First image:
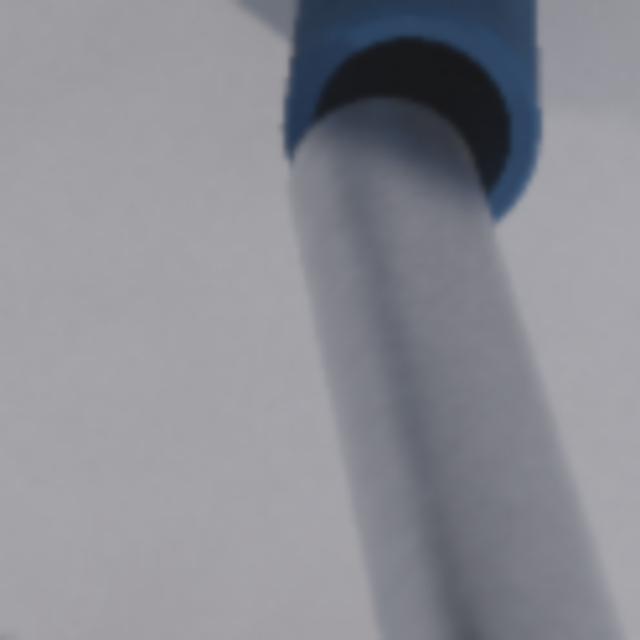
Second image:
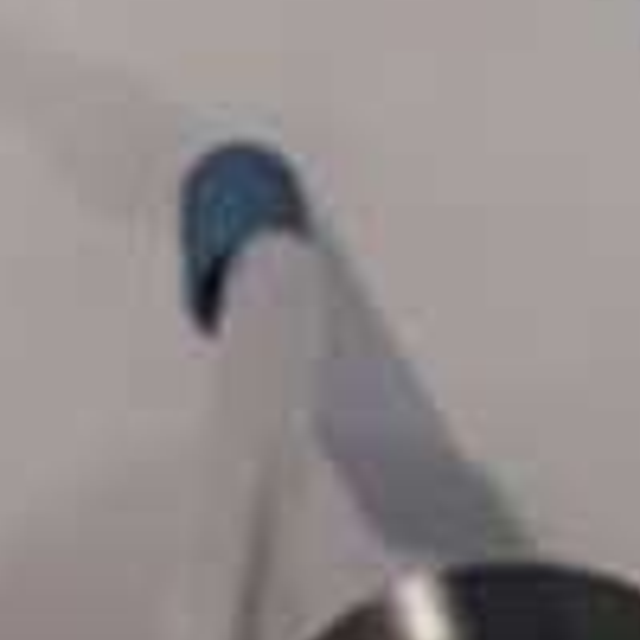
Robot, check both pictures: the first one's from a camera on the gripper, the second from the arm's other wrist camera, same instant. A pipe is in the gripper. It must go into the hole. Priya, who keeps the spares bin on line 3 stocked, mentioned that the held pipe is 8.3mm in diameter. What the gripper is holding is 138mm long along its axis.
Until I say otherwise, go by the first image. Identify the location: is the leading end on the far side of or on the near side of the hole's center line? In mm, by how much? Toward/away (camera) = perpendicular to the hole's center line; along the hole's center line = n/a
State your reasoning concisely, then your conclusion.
The first image: leading end at (382, 189), hole at (412, 133)
The second image: leading end at (275, 279), hole at (250, 293)
Let g be the gap along the axis, d the offset away from the first image's camera, and s the offset to the right in the first image
s ≈ -1.2 mm
In the first image it looks 2.5 mm out along the axis: 0.32 g + 0.95 d + 0.01 s = 2.5
In the second image it looks -1.0 mm out along the axis: 0.43 g - 0.76 d - 0.49 s = -1.0
Solving: g = 0.6 mm, d = 2.4 mm
=> far side, 2.4 mm
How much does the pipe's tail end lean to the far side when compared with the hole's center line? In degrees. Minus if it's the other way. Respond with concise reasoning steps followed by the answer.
If it were straight, the pipe would be seen about 20° from end-on
It's seen about 21° from end-on
Its tail end leans 21 - 20 = 1° to the far side, so its leading end points to the near side
=> 1
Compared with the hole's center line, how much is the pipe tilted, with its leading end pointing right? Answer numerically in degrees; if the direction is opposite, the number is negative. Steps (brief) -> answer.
Leading end at (382, 189)
30 mm back along its center line: (458, 476)
If it were straight, that would be at (365, 461)
The difference has a component of 93.9 px right
At about 26.82 px/mm, that's 93.9 / 26.82 = 3.5 mm
Its tail end leans asin(3.5 / 30) = 7° that way, so its leading end points left
=> -7
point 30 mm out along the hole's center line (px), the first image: (400, 396)
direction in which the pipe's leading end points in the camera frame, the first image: [-0.18, -0.50, 0.85]
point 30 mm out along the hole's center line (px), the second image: (267, 463)
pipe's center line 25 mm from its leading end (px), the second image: (260, 397)
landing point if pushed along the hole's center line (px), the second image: (275, 275)
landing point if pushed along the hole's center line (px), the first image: (382, 184)
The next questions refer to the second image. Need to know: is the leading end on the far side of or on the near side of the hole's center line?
near side
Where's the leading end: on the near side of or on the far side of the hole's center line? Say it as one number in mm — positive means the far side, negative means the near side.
-1.4
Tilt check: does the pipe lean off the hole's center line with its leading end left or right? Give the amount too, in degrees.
right, 5°
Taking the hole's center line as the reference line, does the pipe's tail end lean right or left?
left
